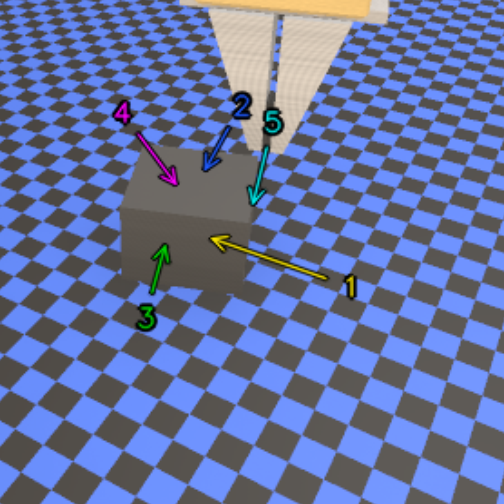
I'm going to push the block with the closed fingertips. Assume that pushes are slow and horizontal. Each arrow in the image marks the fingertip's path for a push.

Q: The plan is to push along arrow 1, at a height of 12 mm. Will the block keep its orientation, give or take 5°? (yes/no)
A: yes
